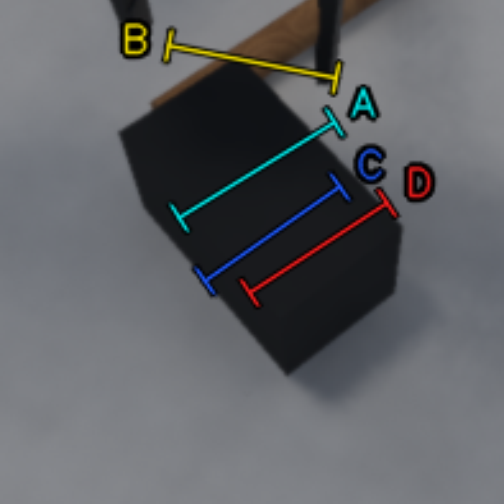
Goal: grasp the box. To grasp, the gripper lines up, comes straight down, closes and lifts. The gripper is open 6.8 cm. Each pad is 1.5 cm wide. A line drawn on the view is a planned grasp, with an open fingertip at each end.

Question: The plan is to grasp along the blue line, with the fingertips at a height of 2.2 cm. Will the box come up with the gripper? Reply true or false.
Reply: true
